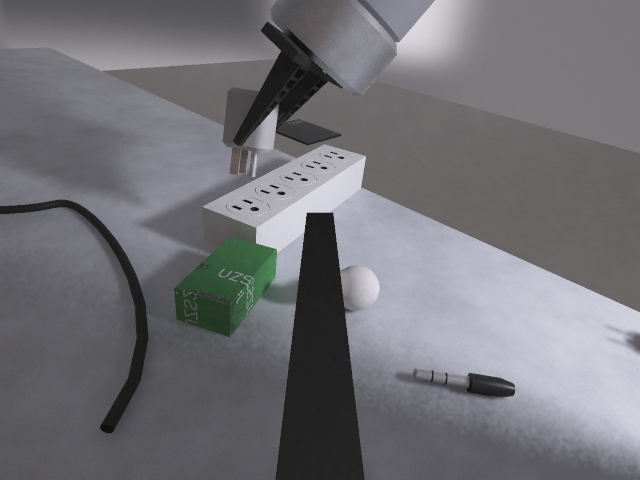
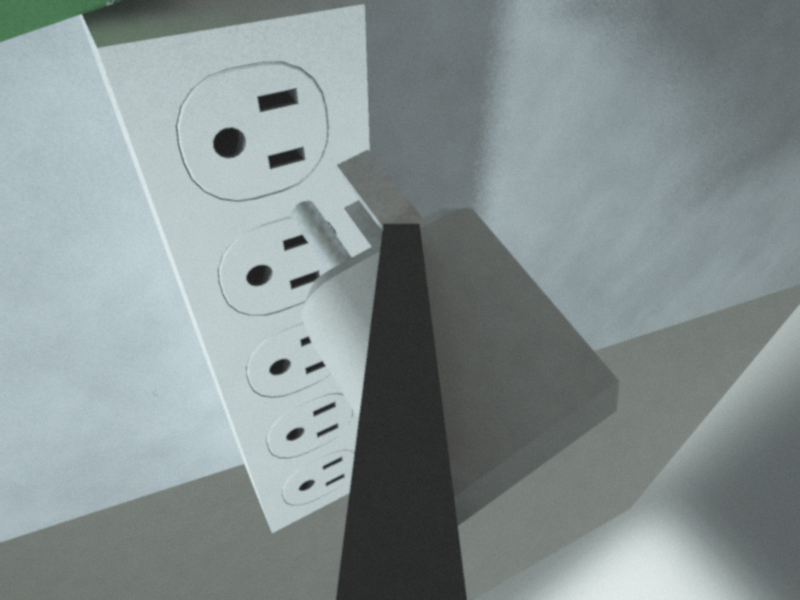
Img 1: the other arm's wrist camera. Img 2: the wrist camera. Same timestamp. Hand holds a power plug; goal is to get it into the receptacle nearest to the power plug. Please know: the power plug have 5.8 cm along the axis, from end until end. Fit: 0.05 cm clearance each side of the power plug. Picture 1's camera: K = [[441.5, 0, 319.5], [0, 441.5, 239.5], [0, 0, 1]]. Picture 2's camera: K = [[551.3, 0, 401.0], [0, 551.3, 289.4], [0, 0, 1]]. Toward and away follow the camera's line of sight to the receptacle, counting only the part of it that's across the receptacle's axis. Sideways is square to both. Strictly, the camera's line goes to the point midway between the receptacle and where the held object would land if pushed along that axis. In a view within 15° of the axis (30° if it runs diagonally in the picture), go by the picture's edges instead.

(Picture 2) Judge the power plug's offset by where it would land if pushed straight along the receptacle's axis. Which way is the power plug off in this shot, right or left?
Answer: It's off to the right.
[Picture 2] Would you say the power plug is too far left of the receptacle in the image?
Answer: No
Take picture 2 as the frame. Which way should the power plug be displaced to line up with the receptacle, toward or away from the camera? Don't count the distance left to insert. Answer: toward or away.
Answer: toward
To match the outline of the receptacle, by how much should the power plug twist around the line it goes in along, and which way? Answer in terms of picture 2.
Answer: Clockwise, 11°.
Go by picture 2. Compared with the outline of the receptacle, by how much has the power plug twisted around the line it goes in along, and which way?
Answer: Anticlockwise, 11°.
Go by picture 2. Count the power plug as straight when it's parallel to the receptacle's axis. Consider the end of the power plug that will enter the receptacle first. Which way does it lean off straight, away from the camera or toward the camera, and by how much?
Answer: Toward the camera, 17°
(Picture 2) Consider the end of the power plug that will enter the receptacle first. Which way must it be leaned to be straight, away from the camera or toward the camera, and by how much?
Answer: Away from the camera, 17°
